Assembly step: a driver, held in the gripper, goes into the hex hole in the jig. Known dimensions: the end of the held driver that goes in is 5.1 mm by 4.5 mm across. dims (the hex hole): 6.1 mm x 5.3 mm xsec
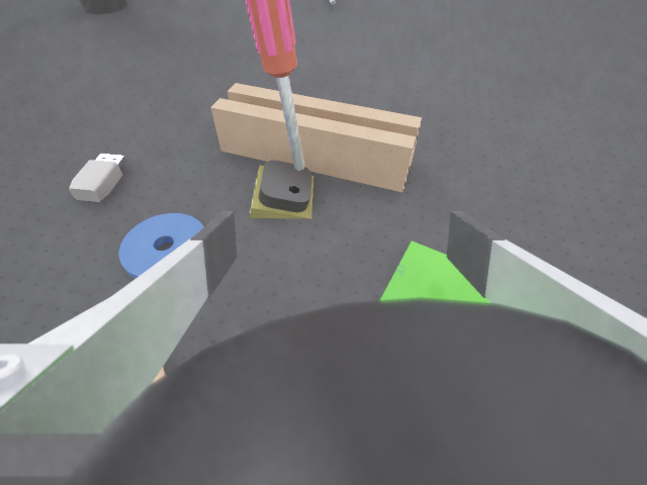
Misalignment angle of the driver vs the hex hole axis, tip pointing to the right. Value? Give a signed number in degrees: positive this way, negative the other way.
20
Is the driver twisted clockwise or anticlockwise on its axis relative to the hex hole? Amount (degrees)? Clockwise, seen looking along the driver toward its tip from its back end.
Hard to tell from this view: somewhere between 46 deg clockwise and 11 deg clockwise. I'd look again from closer, or from another side.
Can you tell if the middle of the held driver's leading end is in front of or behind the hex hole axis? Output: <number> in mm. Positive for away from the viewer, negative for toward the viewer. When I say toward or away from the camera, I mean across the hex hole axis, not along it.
0.1
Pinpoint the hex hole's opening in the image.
(294, 189)
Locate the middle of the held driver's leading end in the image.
(300, 167)
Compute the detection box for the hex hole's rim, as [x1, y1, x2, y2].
[289, 185, 299, 193]
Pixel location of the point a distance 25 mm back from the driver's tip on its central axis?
(291, 121)
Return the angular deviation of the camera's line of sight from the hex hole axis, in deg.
48
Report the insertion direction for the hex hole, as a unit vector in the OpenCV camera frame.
[-0.25, 0.63, 0.73]
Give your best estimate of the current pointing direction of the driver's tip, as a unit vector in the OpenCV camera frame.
[0.10, 0.66, 0.74]
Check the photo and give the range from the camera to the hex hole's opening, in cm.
19.6 cm
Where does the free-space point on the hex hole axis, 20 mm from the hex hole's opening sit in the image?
(302, 158)
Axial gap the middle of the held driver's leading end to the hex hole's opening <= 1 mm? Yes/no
no
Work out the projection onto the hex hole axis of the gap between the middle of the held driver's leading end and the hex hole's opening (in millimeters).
14.3
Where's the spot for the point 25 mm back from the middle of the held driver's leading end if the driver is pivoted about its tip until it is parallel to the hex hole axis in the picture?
(311, 123)
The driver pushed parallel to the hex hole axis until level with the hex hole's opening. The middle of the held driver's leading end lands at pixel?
(294, 189)
